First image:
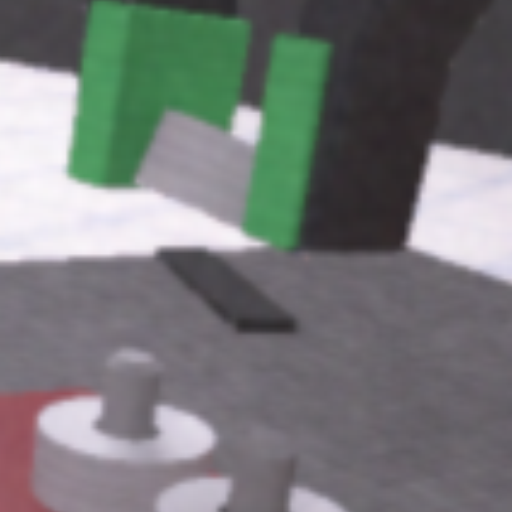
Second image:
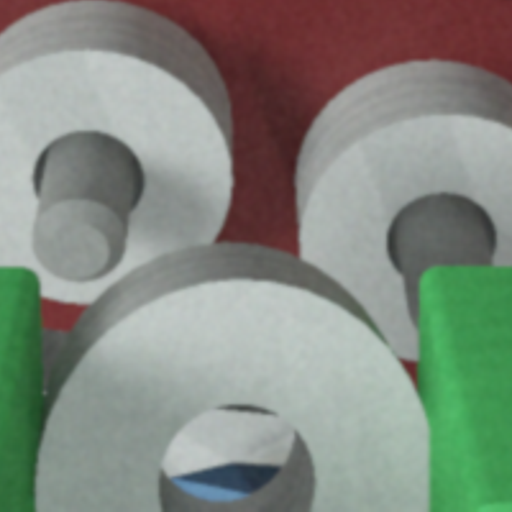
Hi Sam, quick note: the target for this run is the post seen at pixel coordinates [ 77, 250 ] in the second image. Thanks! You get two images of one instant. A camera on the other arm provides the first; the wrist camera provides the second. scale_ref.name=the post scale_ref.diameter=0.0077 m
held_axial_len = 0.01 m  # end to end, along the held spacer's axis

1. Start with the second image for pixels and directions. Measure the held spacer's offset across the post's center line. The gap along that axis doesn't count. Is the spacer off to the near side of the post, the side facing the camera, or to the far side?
near

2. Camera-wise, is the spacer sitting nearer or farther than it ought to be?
nearer

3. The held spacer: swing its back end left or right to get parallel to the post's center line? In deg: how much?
3 deg left

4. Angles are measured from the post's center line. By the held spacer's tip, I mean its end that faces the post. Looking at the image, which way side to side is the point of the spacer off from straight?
Left

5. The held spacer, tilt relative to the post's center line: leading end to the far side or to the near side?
far side

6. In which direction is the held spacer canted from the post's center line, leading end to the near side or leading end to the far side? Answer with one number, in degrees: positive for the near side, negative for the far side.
-20
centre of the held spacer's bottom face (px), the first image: [220, 221]
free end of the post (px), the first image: [135, 356]
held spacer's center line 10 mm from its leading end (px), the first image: [252, 150]
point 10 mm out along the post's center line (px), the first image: [144, 286]
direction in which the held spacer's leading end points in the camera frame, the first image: [-0.41, 0.91, 0.00]
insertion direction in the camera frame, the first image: [-0.10, 0.98, 0.16]
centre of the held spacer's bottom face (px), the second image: [223, 427]
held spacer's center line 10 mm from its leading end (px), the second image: [237, 483]
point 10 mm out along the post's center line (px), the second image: [65, 328]
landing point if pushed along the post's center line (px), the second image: [224, 242]
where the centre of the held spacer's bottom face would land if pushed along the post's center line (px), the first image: [199, 381]
